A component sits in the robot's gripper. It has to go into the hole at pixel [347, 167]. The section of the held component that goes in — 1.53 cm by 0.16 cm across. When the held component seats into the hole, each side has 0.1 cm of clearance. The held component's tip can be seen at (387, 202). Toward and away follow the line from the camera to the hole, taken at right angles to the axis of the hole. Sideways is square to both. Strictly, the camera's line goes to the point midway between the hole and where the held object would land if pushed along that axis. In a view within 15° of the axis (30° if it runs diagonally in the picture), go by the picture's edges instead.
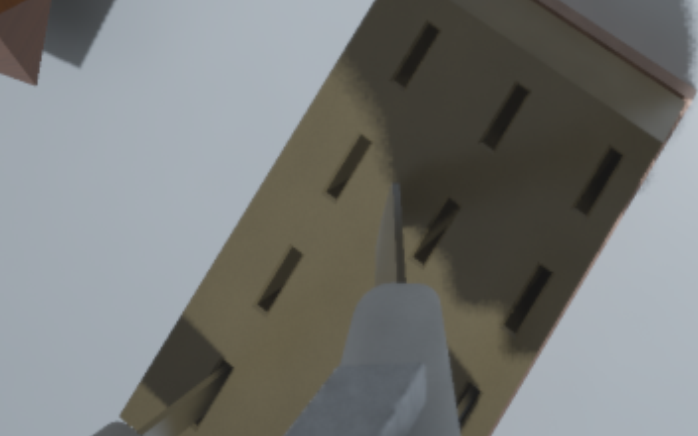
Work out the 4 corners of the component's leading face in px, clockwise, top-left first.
(389, 187), (393, 187), (384, 218), (381, 218)

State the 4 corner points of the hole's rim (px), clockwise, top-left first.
(359, 134), (370, 142), (334, 200), (324, 192)

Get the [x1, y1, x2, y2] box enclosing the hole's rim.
[324, 134, 370, 200]

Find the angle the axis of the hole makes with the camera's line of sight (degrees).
35.2

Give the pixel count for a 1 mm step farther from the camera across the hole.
3.7

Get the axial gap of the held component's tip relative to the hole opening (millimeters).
1

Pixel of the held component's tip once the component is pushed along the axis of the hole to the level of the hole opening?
(390, 201)

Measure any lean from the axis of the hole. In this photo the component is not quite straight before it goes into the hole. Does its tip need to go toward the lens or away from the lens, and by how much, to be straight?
Toward the lens, 25.8°

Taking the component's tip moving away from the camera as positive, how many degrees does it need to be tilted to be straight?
-25.8°

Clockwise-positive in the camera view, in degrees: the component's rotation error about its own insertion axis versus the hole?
-18.7°

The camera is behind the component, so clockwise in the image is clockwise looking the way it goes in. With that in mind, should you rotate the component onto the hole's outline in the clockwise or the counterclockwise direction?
Rotate it in the clockwise direction.

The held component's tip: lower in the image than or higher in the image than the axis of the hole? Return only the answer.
lower

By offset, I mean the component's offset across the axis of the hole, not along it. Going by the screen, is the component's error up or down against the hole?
The error is down on the screen.

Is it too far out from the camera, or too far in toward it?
Too far in toward the camera, 7 mm.

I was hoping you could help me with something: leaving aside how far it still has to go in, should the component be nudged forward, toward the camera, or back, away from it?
back

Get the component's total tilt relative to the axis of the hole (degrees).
30.7
